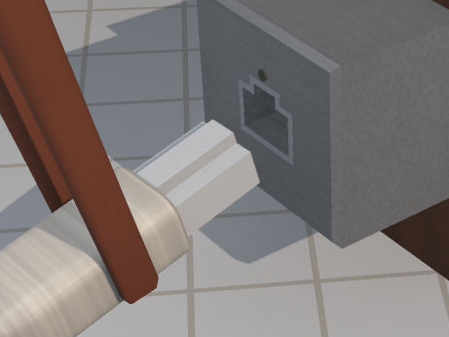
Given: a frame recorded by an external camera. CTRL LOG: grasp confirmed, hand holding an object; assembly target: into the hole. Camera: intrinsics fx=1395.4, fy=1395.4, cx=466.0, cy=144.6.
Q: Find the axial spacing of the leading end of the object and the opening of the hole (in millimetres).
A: 9.5
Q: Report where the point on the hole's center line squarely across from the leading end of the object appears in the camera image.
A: (215,141)
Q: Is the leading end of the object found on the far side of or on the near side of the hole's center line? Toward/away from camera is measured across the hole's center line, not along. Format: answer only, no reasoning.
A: Near side
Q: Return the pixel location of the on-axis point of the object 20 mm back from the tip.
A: (129,226)
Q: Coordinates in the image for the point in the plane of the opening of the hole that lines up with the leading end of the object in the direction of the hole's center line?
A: (282,130)
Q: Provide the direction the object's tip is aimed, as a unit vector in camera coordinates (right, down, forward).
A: [0.68, -0.56, 0.47]
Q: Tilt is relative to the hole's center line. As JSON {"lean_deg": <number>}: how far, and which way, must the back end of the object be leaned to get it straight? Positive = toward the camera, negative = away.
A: {"lean_deg": 6}
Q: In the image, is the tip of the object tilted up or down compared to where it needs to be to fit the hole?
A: up
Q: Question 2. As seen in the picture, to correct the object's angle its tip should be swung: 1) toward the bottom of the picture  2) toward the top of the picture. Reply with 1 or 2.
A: 1
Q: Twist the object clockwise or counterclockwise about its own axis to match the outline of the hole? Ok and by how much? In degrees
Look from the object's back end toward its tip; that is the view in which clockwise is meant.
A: 1 degree counterclockwise
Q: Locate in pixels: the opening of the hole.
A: (265,121)
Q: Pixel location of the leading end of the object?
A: (232,151)
